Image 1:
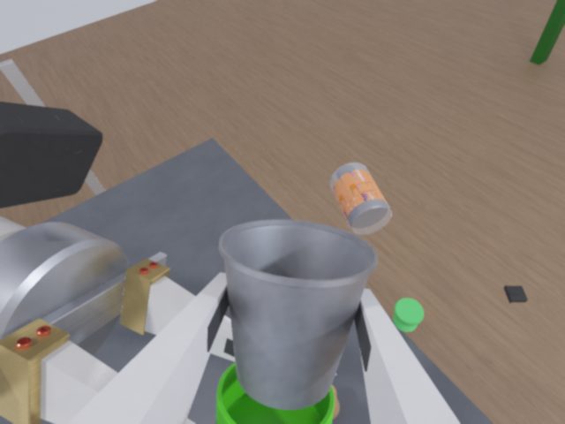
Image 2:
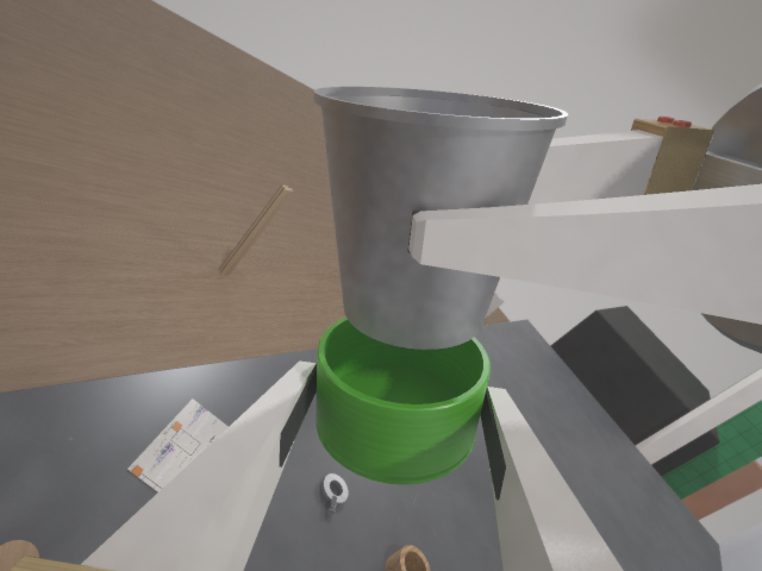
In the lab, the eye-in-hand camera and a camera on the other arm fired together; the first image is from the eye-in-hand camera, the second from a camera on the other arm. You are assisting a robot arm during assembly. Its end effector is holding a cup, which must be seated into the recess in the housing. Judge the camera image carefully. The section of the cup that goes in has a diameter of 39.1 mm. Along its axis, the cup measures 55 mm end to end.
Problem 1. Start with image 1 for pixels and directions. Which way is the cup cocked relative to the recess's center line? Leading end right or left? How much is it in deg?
0°
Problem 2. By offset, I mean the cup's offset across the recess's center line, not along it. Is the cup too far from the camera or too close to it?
Too close to the camera, by 1.9 mm.
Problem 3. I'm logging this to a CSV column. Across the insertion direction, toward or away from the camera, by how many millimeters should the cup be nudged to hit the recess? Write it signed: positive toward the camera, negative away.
-1.9
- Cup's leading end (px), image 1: [284, 370]
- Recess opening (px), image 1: [276, 389]
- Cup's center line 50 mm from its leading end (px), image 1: [296, 257]
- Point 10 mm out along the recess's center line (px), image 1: [278, 370]
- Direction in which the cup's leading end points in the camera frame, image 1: [-0.09, 0.96, 0.28]
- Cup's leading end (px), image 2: [413, 309]
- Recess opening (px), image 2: [403, 350]
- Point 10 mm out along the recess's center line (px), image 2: [407, 320]
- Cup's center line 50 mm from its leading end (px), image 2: [435, 124]
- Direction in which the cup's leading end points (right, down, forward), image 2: [-0.08, 0.89, 0.45]
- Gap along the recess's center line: 12.0 mm
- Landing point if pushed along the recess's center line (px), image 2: [408, 345]
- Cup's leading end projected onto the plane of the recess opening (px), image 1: [282, 394]
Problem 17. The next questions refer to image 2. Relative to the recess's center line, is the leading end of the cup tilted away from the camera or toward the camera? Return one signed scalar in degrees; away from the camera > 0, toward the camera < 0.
0
